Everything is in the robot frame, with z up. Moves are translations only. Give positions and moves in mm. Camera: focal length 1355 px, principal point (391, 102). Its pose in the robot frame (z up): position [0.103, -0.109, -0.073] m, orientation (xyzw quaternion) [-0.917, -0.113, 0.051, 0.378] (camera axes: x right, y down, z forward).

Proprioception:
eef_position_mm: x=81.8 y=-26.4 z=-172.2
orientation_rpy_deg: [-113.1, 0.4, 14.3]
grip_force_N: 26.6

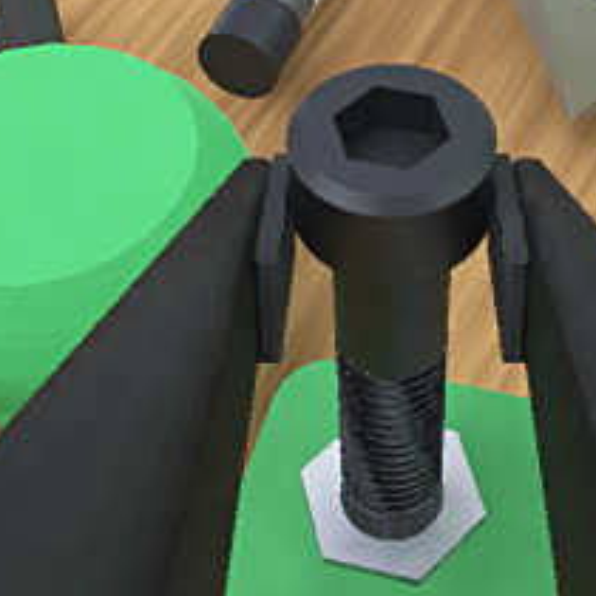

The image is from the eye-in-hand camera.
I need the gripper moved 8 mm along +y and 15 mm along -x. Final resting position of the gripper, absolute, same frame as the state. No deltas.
x=66.8 y=-18.4 z=-172.2
